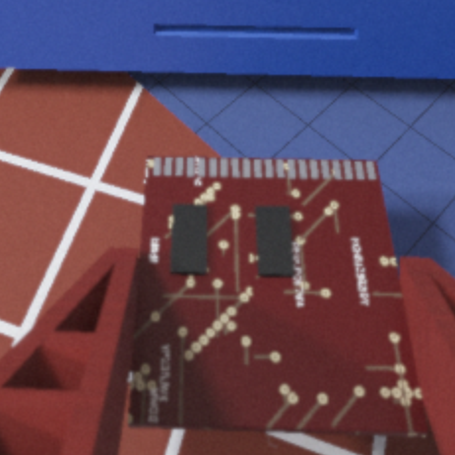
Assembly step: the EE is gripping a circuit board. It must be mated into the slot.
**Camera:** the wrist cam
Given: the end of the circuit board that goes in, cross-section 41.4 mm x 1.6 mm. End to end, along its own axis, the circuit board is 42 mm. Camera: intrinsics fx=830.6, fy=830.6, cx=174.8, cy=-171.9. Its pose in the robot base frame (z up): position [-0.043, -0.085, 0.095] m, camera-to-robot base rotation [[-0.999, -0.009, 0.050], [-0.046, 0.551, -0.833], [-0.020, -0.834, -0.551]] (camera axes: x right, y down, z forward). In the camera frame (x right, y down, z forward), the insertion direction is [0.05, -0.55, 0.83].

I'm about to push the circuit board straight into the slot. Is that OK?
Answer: Yes. It's lined up and straight, so guide it straight in.
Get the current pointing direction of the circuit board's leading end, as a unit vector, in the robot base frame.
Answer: [0.01, -1.00, 0.00]
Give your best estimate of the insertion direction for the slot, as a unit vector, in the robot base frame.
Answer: [0.00, -1.00, 0.00]
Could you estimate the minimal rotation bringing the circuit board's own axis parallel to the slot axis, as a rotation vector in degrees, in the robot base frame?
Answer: [0, 0, -1]
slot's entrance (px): x=255, y=31
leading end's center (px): x=260, y=160
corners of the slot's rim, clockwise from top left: x=156, y=26, x=355, y=30, x=354, y=37, x=156, y=33
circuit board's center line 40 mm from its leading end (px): x=275, y=410
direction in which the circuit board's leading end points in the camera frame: [0.04, -0.55, 0.83]
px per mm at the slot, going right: 4.7
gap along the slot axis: 31 mm
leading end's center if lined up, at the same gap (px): x=261, y=160
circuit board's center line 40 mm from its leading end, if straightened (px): x=272, y=410
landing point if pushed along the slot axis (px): x=255, y=31
